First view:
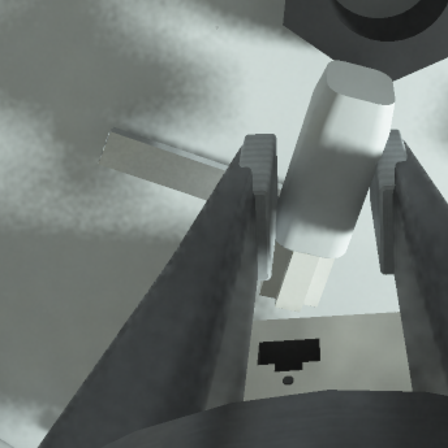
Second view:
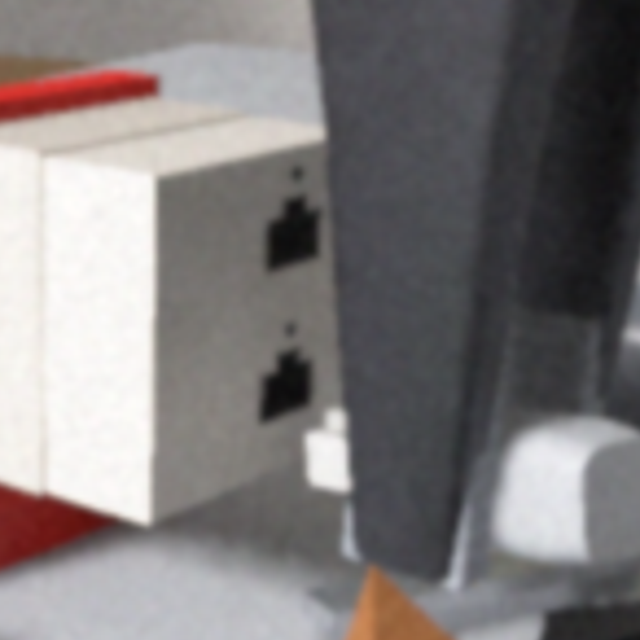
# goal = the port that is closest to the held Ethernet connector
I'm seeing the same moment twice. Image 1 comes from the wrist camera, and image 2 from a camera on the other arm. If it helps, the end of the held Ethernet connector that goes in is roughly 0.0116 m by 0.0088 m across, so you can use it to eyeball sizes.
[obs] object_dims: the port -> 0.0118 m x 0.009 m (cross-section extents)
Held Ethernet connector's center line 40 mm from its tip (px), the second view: [569, 489]
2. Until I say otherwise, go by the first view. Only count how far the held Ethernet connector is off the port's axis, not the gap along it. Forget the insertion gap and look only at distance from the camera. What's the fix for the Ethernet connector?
Move it toward the camera.
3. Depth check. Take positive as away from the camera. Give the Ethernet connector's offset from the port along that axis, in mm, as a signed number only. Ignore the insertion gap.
+5.9
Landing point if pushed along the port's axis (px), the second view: [284, 433]
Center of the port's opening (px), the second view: [286, 391]
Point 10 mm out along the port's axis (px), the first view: [287, 304]
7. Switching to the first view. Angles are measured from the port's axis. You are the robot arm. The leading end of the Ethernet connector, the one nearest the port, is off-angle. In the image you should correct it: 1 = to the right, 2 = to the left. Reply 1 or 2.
1
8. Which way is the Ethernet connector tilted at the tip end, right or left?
Left
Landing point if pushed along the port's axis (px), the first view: [290, 332]
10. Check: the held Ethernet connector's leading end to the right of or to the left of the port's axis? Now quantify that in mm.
Right, 0.3 mm
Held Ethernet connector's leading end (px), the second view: [343, 449]
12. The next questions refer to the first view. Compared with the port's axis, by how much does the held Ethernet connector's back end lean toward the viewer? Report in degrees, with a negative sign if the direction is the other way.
+11.9
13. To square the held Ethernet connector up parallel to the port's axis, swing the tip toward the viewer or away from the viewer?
Toward
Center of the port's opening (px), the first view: [289, 351]
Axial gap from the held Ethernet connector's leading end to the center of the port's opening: 9.3 mm
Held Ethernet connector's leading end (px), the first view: [288, 289]
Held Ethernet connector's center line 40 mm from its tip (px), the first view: [347, 120]
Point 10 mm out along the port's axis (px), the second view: [350, 407]
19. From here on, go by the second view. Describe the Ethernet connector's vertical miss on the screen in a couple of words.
Too far down
